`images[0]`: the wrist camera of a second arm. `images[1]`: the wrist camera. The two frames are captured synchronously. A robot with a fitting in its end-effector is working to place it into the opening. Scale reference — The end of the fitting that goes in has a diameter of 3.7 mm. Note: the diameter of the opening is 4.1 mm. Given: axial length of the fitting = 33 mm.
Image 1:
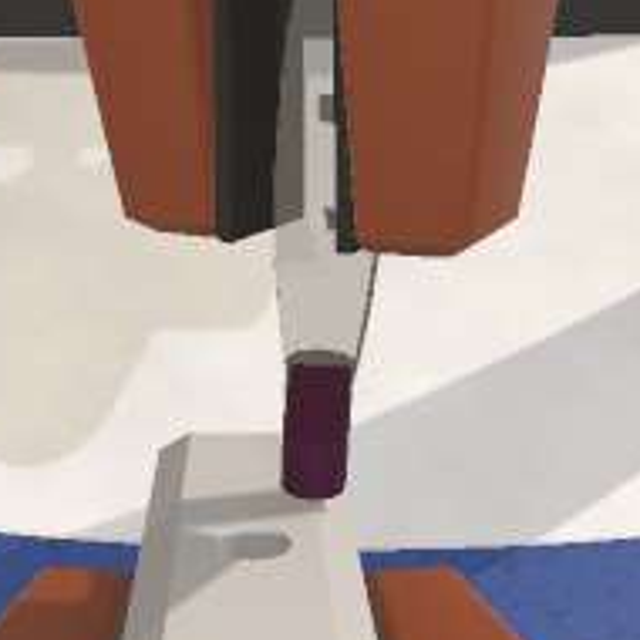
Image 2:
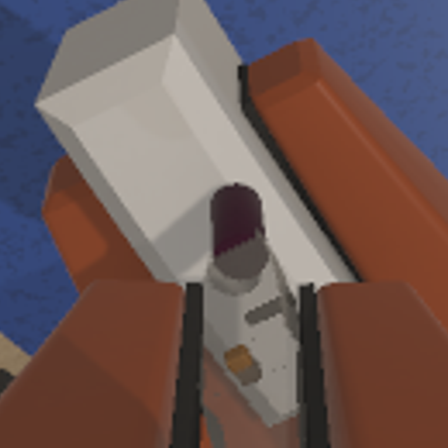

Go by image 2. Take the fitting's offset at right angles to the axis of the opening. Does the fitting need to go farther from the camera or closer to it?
Farther from the camera, by 6.7 mm.

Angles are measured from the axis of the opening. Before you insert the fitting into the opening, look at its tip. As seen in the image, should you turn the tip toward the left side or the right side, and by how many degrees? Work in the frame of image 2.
The right side, 2.6 degrees

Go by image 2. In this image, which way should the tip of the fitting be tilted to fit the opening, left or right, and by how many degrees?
Right, 2.6 degrees
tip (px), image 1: (312, 486)
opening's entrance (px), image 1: (252, 542)
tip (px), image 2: (235, 204)
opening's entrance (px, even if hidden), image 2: (234, 274)
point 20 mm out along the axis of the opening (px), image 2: (233, 434)
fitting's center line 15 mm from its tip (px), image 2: (246, 313)
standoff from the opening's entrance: 0.7 mm
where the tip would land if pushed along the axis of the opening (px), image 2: (235, 199)
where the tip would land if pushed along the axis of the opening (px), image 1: (312, 498)

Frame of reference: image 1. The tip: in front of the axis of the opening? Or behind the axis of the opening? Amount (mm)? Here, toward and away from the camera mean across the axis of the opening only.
5.9 mm behind

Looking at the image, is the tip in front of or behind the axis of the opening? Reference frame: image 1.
behind
